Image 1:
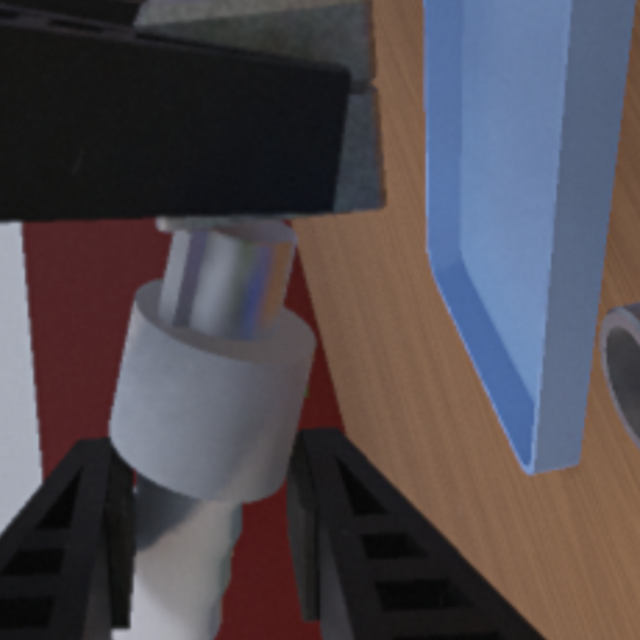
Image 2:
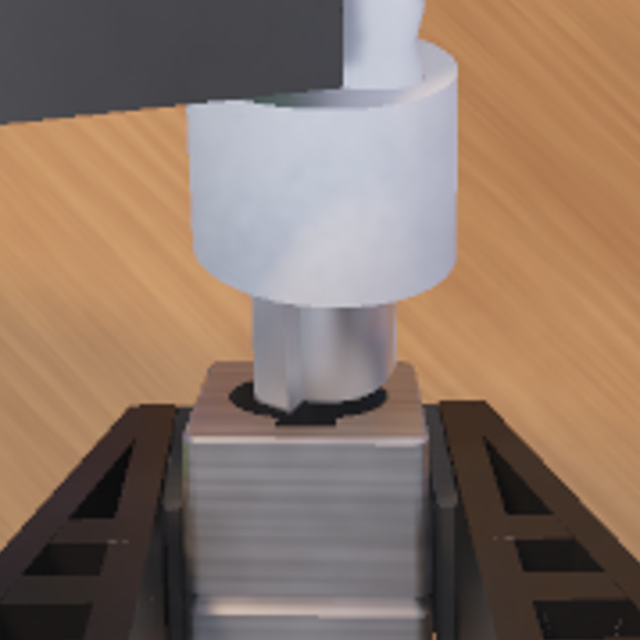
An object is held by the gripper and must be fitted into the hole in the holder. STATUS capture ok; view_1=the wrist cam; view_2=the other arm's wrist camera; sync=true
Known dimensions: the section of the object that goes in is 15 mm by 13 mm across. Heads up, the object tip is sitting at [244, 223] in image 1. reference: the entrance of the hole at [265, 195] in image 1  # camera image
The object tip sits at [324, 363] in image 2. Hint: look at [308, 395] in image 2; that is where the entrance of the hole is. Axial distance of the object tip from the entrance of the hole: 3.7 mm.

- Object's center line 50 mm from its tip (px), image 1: [164, 597]
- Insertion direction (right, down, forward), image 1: [-0.10, -0.98, -0.17]
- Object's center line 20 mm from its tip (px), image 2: [321, 159]
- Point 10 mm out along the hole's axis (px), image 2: [307, 286]
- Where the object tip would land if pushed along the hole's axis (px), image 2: [325, 404]
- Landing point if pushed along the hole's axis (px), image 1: [241, 194]
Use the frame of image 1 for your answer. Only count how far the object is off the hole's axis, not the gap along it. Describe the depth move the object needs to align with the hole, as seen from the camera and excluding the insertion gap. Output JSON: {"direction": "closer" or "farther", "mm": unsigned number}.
{"direction": "closer", "mm": 1.5}
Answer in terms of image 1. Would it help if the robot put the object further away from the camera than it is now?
No
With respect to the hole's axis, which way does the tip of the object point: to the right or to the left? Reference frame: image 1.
Right
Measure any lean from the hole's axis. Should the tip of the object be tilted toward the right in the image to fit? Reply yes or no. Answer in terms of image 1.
no
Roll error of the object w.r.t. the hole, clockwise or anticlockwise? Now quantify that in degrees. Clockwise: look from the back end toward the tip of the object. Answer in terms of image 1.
Clockwise, 31.8°
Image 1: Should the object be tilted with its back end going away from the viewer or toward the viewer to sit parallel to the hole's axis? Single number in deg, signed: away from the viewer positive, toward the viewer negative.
0.6
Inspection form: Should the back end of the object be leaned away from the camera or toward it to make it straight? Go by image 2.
The back end should be leaned 17.0° away from the camera.
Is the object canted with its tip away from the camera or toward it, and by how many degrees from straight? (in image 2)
Tip away from the camera, 17.0°
